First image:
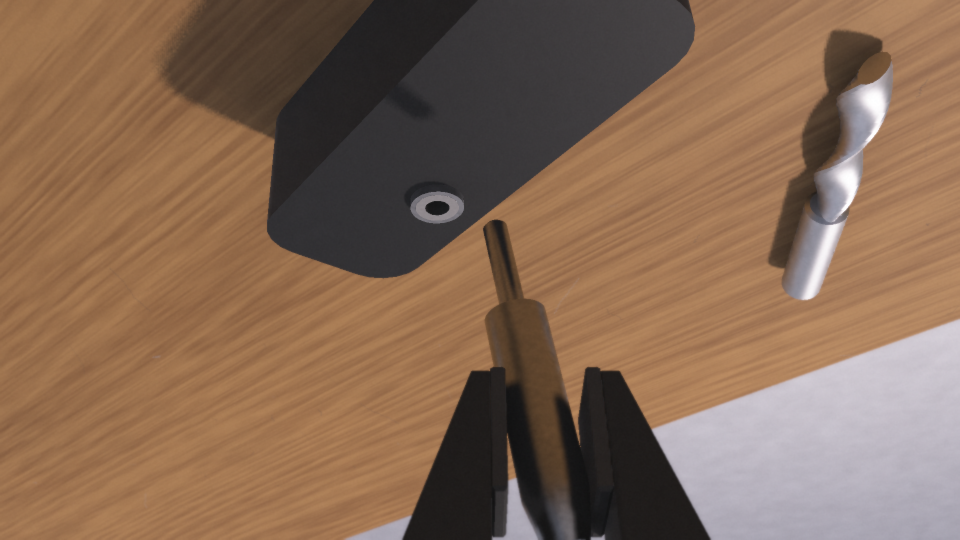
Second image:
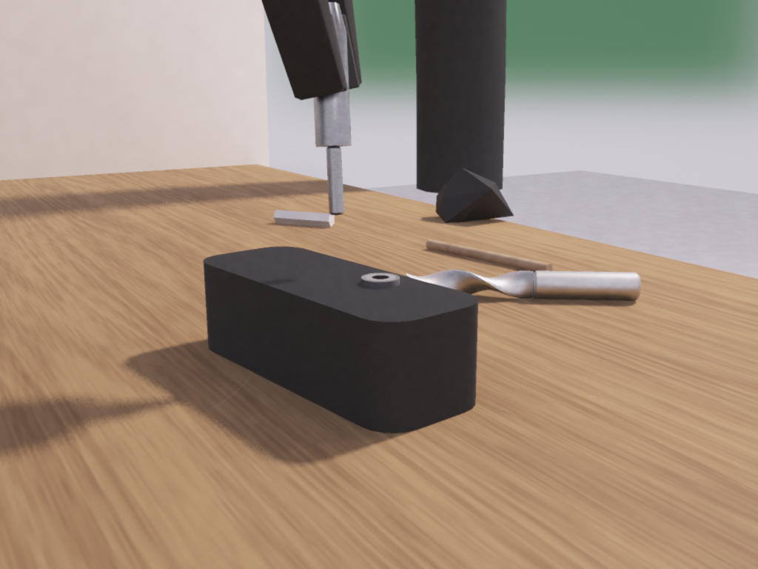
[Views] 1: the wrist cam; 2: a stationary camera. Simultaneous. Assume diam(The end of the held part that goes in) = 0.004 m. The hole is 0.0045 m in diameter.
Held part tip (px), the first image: (494, 225)
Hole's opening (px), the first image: (437, 207)
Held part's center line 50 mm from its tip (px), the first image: (561, 518)
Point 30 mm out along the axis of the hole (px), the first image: (441, 353)
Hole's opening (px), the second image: (380, 277)
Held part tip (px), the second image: (336, 214)
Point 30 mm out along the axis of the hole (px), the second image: (380, 159)
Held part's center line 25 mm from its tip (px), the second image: (332, 119)
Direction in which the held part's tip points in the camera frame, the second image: [0.04, 0.99, 0.12]
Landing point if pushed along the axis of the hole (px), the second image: (337, 266)
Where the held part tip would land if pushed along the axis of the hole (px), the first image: (489, 157)

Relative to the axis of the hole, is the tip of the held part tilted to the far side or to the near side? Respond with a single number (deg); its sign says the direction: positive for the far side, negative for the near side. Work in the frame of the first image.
3

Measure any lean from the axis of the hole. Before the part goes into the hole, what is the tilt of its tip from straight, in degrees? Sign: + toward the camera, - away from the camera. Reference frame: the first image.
-3°

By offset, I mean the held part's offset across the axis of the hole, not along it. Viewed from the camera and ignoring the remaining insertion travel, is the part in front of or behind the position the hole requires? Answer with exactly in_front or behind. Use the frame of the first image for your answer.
in_front

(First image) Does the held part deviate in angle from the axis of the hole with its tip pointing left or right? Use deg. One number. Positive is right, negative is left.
-7

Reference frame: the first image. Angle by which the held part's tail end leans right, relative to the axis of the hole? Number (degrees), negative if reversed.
7

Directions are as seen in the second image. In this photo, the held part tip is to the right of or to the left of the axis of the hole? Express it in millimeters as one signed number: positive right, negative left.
-11.2

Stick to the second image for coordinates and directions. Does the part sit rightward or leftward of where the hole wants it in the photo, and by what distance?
Leftward, 11.2 mm
